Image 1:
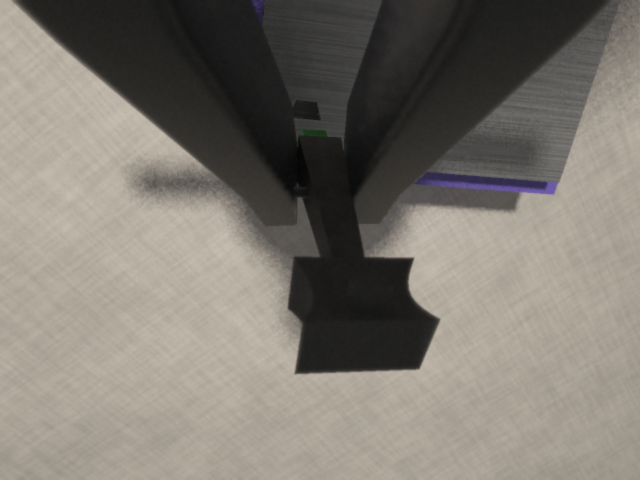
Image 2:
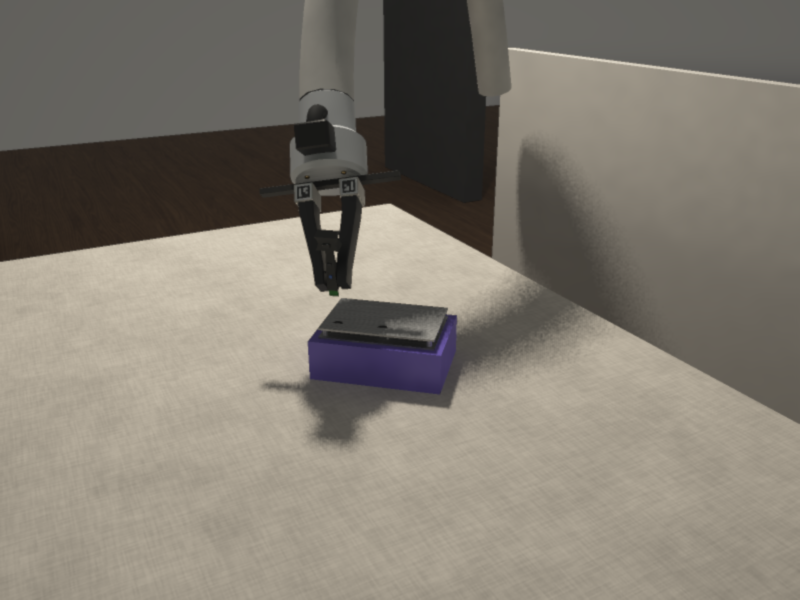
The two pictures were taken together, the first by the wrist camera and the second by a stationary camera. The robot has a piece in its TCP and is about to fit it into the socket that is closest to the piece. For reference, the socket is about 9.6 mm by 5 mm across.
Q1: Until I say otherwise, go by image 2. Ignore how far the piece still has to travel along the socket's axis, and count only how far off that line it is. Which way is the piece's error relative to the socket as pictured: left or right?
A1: Left

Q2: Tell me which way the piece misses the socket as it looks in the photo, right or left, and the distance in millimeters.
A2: Left, 2.1 millimeters

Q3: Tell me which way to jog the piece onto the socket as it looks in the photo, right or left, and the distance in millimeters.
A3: Right, 2.1 millimeters

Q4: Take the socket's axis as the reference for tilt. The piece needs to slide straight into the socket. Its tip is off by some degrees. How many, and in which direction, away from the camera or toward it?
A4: 15 degrees, away from the camera.

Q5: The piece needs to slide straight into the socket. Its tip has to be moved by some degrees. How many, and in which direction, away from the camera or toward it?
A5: 15 degrees, toward the camera.

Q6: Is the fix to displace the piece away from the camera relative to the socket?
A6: Yes

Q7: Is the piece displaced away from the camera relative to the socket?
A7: No

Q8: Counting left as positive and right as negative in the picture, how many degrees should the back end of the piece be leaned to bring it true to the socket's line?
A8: -4°
